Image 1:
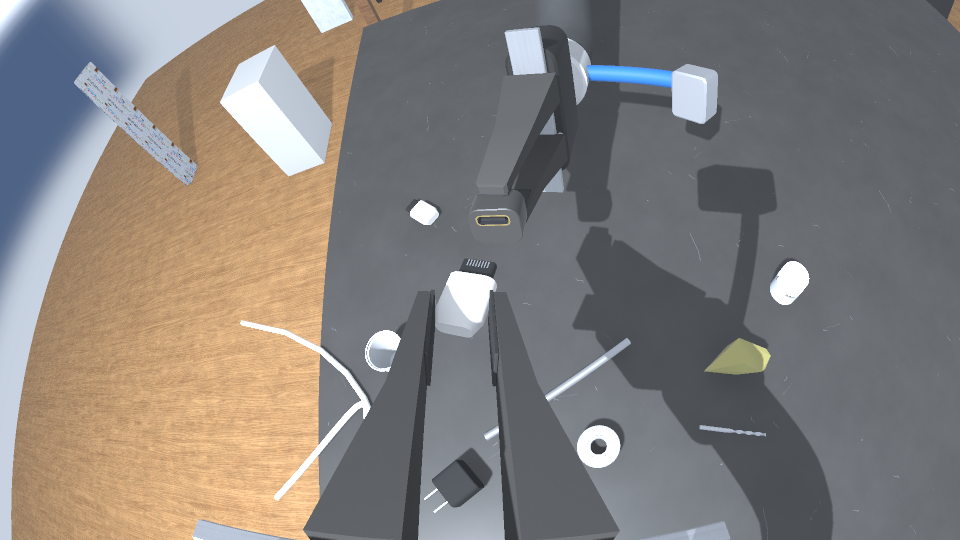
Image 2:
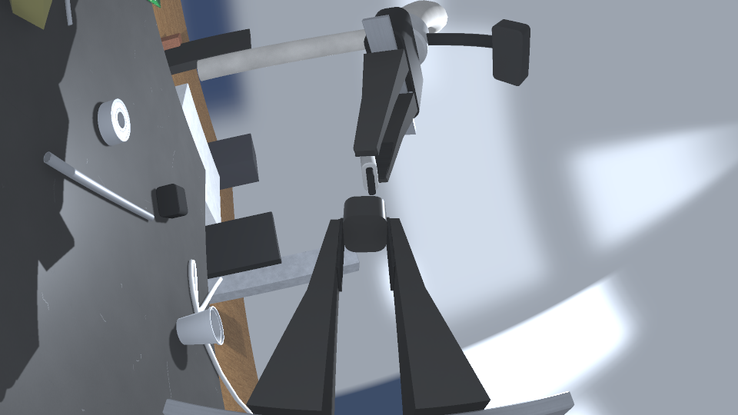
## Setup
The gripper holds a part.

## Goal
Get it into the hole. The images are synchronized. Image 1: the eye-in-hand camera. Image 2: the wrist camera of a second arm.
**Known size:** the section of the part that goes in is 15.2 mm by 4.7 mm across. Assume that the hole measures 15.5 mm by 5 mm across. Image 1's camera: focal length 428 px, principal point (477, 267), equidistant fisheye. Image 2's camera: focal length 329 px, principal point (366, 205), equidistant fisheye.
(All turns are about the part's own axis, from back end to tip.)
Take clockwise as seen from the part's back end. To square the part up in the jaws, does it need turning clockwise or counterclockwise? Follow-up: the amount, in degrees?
clockwise, 11°
